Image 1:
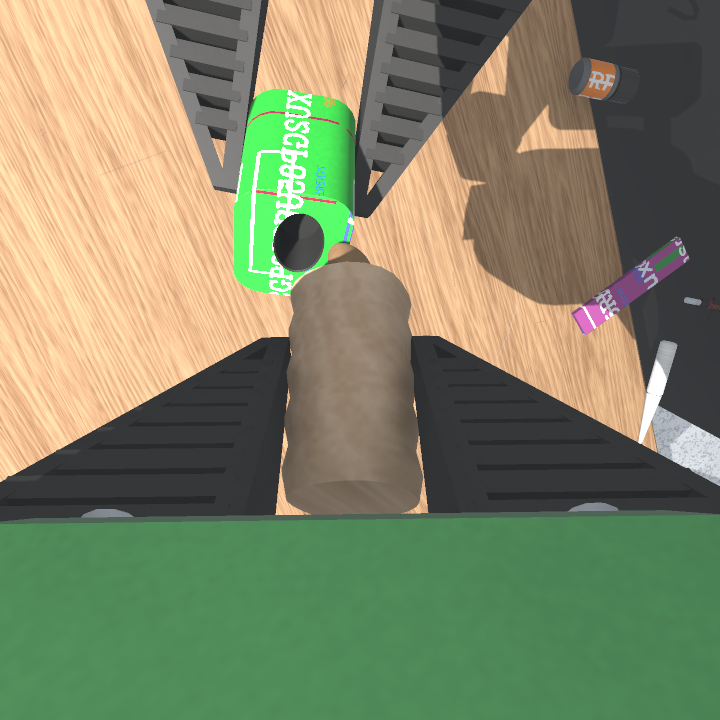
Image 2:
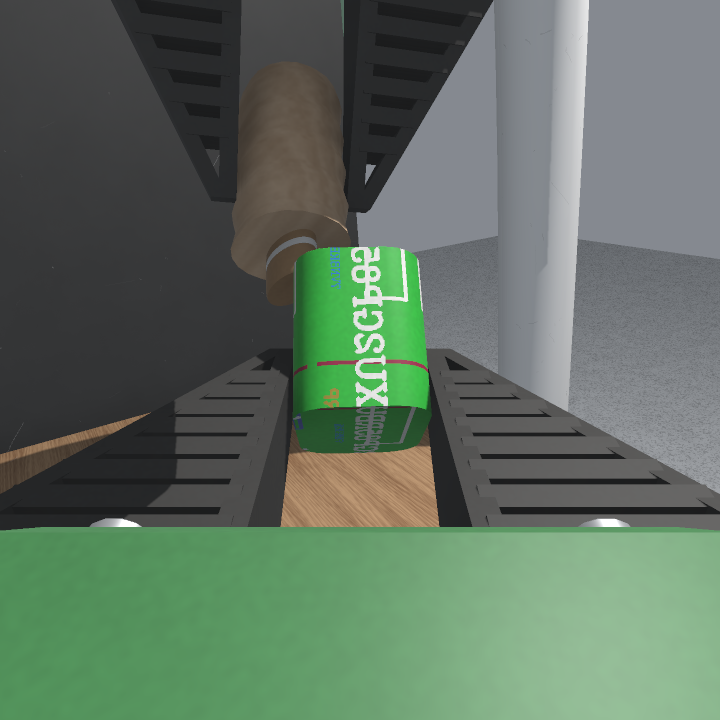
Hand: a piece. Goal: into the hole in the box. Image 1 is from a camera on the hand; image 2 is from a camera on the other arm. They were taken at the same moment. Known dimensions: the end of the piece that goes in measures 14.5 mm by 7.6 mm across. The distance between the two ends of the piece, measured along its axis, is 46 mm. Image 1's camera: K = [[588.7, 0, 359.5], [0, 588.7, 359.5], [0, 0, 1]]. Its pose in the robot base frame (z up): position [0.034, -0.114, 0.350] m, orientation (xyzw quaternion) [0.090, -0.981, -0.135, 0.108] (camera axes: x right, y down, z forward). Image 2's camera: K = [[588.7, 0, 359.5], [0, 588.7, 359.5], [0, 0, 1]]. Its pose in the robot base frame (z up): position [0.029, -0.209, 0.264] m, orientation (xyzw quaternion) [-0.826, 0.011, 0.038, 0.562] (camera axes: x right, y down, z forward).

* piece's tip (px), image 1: [351, 264]
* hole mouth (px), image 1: [298, 244]
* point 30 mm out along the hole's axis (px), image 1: [288, 385]
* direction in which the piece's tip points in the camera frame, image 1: [-0.02, -0.88, 0.48]
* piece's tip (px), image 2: [291, 289]
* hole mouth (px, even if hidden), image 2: [348, 285]
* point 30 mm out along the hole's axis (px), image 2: [344, 154]
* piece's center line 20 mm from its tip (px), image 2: [289, 202]
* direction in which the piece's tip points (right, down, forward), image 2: [0.06, 0.91, -0.40]
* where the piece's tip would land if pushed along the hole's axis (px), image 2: [291, 294]
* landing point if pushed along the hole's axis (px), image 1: [351, 260]
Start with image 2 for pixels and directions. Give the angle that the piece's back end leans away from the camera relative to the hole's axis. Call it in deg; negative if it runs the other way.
2
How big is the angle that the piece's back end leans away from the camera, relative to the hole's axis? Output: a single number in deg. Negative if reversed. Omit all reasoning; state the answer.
2
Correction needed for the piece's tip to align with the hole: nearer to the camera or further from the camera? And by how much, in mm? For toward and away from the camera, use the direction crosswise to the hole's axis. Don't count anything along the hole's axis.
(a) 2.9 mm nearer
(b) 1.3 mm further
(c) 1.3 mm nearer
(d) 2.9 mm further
a
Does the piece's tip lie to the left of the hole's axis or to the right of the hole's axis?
left
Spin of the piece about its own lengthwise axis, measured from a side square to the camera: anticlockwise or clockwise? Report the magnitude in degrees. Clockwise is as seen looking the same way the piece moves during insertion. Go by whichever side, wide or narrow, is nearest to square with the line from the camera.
28° anticlockwise
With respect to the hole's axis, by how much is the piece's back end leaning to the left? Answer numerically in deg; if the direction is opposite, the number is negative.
1
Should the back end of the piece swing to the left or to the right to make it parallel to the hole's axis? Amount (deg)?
1° right
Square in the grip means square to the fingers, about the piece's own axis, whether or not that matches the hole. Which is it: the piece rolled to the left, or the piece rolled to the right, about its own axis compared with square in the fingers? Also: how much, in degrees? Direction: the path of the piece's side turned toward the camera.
22° right
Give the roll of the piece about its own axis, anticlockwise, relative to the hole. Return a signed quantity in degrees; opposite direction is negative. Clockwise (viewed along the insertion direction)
32
